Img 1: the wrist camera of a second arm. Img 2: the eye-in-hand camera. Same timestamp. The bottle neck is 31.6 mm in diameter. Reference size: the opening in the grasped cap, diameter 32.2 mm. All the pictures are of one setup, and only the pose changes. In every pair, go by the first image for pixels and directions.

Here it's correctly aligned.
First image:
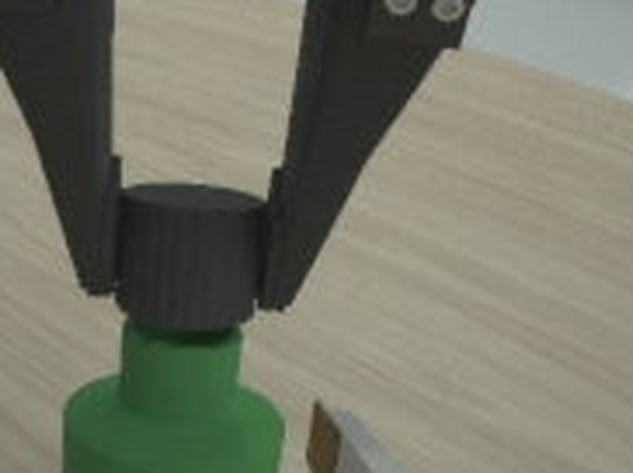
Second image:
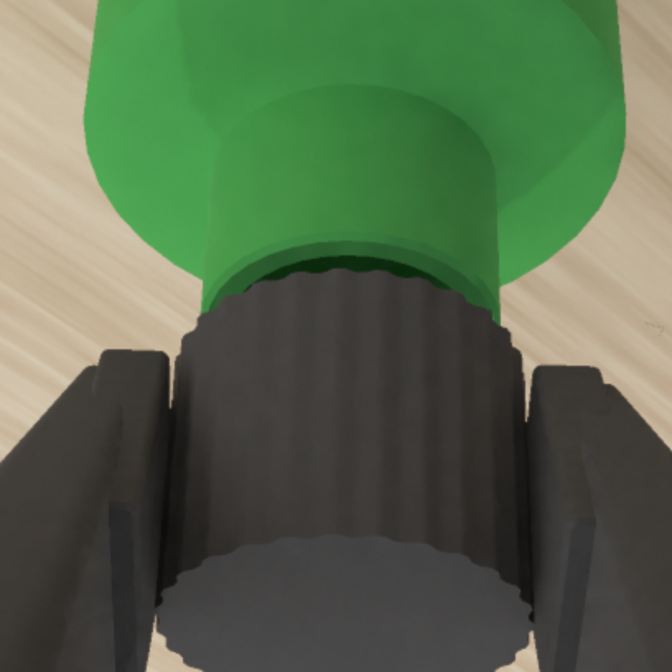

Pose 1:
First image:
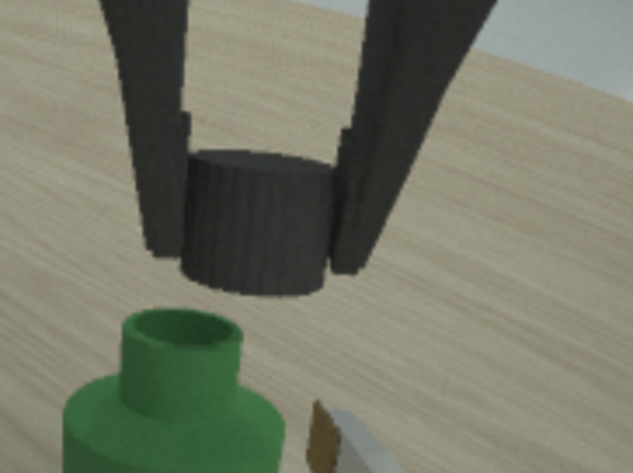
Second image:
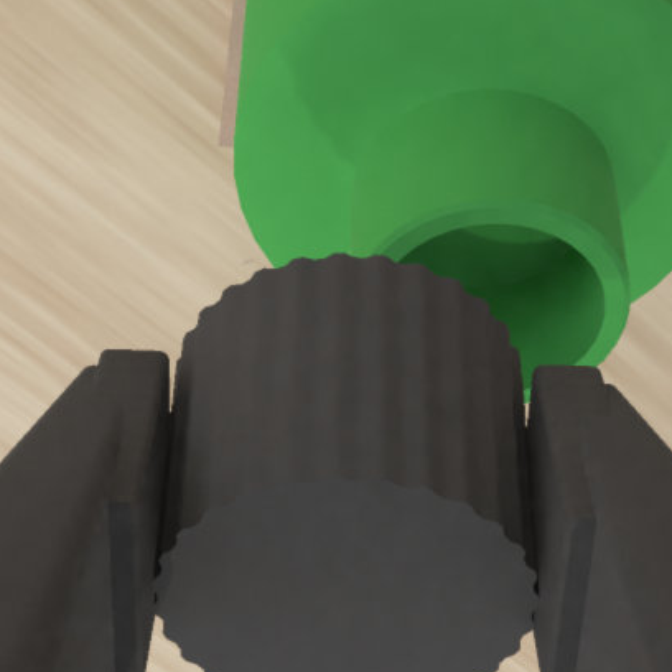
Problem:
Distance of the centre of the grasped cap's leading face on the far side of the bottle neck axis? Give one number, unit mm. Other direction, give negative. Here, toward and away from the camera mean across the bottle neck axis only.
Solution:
-3

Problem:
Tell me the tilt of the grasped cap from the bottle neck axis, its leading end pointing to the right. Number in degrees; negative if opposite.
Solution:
0.0
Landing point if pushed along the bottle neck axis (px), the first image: [244, 337]
